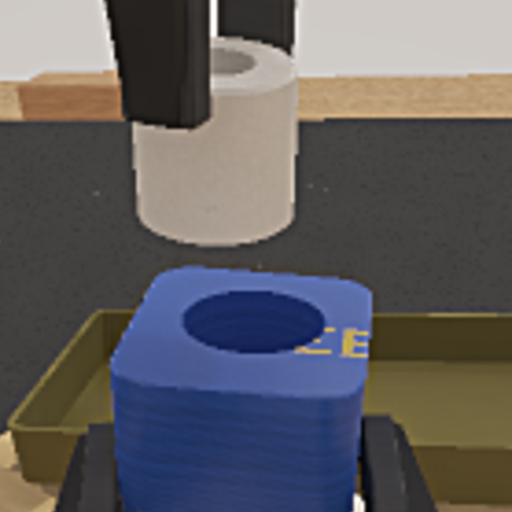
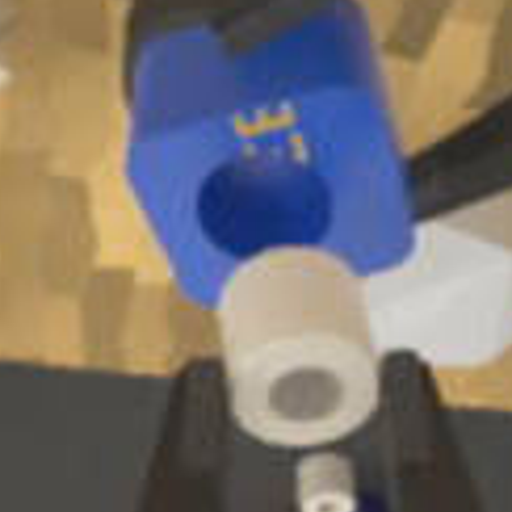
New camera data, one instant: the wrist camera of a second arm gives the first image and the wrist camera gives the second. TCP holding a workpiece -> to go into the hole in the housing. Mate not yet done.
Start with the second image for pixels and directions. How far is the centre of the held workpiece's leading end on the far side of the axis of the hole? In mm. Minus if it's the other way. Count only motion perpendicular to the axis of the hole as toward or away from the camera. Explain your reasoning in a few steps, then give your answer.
The second image: leading end at [291, 304], hole at [265, 210]
The first image: leading end at [216, 209], hole at [254, 320]
Let g be the gap along the axis, d the offset away from the second image's camera, and s the offset to the right in the second image
s ≈ 3.7 mm
In the second image it looks 13.7 mm out along the axis: 0.6 g + 0.8 d - 0.01 s = 13.7
In the first image it looks 14.7 mm out along the axis: 0.9 g + 0.18 d - 0.39 s = 14.7
Solving: g = 17.1 mm, d = 4.4 mm
=> +4.4

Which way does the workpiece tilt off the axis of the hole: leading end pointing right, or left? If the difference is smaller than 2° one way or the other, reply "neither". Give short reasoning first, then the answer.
Leading end at [291, 304]
10 mm back along its center line: [299, 350]
If it were straight, that would be at [293, 351]
The difference has a component of 6.0 px right
At about 7.01 px/mm, that's 6.0 / 7.01 = 0.9 mm
Its back end leans asin(0.9 / 10) = 5° that way, so its leading end points left
=> left

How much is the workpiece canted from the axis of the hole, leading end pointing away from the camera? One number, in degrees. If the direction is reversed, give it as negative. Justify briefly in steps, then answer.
If it were straight, the workpiece would be seen about 42° from end-on
It's seen about 40° from end-on
Its back end leans 42 - 40 = 2° towards the camera, so its leading end points away from the camera
=> +2

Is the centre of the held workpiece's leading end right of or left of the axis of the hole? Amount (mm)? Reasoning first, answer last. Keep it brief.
Leading end at [291, 304], hole at [265, 210]
Gap along the axis ≈ 17.1 mm
Pushed straight in, it lands at [289, 232]
Its miss has a component of 23.6 px right
Scale that way ≈ 6.38 px/mm
Offset = 23.6 / 6.38 = 3.7 mm
=> right, 3.7 mm
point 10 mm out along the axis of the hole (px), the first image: [255, 255]
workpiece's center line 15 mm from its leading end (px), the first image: [214, 96]
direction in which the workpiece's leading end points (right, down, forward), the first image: [-0.04, 0.75, 0.67]
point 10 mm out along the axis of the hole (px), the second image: [265, 251]
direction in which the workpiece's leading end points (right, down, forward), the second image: [-0.15, -0.73, 0.67]
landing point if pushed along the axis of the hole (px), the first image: [217, 324]
